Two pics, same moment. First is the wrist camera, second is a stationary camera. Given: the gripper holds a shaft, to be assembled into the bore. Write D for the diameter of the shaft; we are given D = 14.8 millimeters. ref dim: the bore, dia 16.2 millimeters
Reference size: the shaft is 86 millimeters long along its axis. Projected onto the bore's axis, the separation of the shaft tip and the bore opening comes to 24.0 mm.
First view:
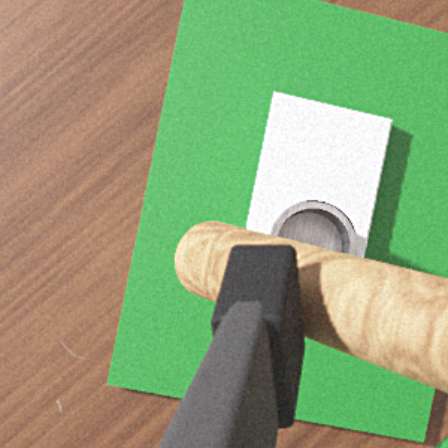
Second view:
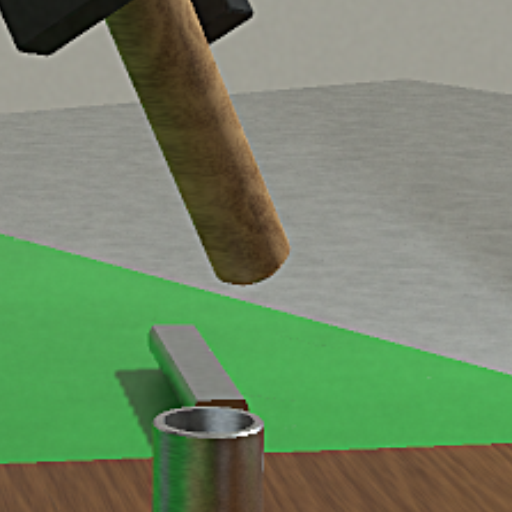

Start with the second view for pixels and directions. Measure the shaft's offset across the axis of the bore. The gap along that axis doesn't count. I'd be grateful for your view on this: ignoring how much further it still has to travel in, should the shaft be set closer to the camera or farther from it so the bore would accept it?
closer
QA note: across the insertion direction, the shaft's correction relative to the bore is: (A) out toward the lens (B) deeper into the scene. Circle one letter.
A
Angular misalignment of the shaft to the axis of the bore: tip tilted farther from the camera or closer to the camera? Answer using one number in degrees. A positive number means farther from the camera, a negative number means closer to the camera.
22
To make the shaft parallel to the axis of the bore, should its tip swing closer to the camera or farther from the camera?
Closer
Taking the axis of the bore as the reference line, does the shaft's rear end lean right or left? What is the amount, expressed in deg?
21° left
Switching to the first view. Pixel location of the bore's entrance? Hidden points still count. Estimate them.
[313, 244]
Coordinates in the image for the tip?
[207, 258]
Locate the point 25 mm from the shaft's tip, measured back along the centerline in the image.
[270, 278]
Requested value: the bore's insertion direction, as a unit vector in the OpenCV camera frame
[-0.16, -0.06, 0.99]
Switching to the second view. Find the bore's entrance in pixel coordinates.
[208, 420]
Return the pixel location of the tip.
[255, 266]
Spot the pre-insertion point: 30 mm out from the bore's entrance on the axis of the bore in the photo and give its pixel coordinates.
[211, 255]
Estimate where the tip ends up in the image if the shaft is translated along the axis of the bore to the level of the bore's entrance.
[252, 391]
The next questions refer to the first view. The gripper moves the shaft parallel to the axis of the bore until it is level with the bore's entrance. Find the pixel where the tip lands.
[213, 257]
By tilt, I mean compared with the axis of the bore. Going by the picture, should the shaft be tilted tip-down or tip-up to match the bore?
tip-down
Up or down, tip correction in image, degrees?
Down 8°
